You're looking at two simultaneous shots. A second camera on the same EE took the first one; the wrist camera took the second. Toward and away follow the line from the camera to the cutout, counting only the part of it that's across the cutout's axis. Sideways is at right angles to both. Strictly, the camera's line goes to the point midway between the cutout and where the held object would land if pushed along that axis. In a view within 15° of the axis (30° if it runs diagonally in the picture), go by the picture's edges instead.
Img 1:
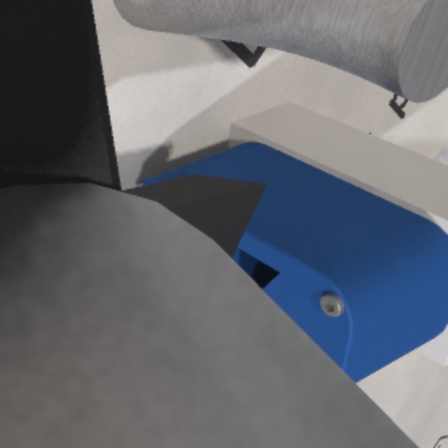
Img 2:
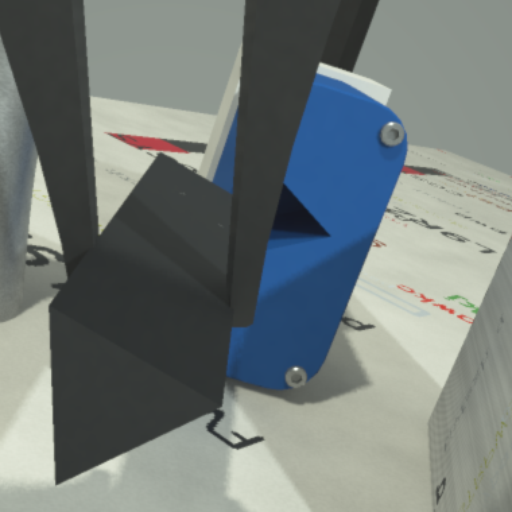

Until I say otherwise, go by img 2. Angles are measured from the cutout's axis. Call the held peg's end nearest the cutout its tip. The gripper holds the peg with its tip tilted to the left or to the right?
The tip is tilted to the right.
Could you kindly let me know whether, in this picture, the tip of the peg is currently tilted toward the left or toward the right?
The tip is tilted toward the right.
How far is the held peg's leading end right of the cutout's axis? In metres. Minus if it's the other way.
-0.0202
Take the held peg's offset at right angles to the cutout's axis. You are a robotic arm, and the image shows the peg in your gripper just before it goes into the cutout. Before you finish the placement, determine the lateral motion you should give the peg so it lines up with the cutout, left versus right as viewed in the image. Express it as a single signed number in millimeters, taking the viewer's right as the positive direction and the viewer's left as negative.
+20.2 mm
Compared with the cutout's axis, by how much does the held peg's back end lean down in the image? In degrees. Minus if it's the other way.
-1
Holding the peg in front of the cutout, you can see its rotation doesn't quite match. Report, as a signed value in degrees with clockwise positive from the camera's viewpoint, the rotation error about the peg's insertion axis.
-18 degrees
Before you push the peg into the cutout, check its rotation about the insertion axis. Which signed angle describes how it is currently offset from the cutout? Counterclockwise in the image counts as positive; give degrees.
+18°
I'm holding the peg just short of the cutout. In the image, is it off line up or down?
up
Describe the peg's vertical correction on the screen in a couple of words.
Move it down
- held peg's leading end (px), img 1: [230, 204]
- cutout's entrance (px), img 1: [239, 272]
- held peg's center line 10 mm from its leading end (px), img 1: [199, 212]
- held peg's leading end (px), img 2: [188, 201]
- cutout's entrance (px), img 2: [276, 219]
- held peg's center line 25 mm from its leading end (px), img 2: [177, 229]
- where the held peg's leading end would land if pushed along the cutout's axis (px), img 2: [188, 195]
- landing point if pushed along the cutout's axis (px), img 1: [247, 198]
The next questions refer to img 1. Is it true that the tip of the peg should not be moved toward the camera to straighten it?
No
